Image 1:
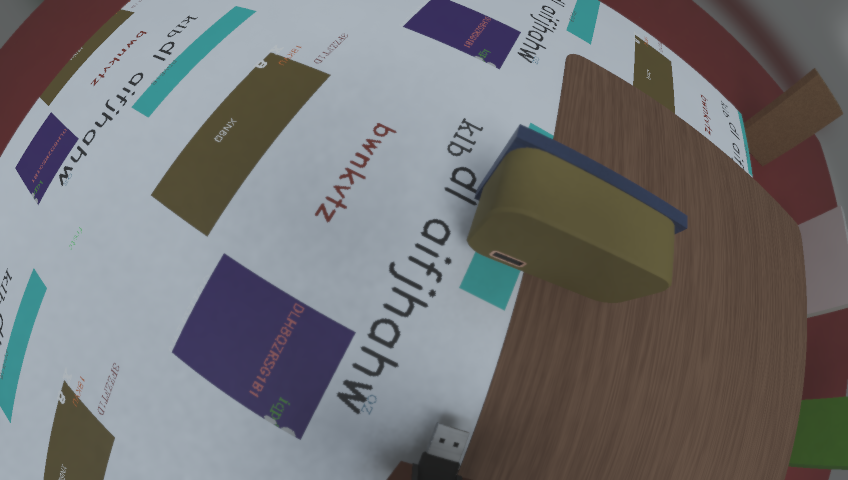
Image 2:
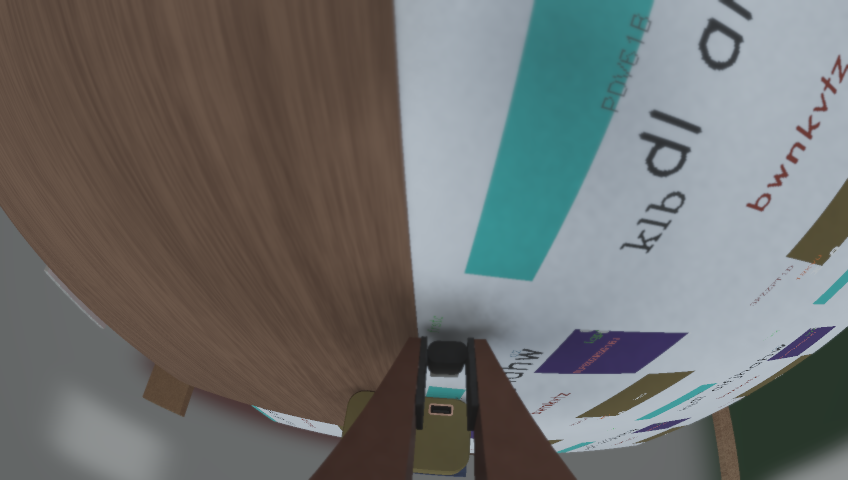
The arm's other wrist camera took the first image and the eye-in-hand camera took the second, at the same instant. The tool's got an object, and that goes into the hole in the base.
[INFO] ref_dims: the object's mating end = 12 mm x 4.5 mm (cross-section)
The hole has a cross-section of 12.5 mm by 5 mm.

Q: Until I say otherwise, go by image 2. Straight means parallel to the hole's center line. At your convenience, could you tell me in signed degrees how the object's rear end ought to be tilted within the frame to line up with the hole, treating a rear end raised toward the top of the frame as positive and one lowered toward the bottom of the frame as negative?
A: +6.0°
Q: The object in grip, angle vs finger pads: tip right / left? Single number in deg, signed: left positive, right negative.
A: 1.1
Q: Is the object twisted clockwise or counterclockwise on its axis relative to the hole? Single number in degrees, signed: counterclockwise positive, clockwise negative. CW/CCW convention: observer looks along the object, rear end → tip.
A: 2.6
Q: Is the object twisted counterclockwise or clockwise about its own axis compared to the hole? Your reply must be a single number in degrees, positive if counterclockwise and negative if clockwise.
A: 2.6
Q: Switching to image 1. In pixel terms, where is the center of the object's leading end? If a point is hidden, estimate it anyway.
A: (453, 427)
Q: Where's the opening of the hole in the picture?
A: (507, 259)
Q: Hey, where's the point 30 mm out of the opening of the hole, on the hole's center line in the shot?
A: (486, 332)
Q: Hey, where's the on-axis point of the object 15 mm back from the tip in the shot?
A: (439, 464)
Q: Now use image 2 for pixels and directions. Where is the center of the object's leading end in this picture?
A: (444, 372)
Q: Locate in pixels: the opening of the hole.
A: (440, 409)
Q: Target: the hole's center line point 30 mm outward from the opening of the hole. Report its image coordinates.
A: (442, 396)
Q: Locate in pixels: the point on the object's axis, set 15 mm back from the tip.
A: (445, 363)
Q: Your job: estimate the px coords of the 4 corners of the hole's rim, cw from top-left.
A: (430, 405), (451, 406), (451, 414), (430, 412)
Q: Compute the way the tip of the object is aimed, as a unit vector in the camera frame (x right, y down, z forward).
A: [-0.01, 0.60, 0.80]
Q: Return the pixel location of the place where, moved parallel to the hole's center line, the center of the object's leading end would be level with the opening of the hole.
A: (441, 409)
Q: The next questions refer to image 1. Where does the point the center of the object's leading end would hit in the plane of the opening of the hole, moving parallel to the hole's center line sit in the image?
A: (507, 259)
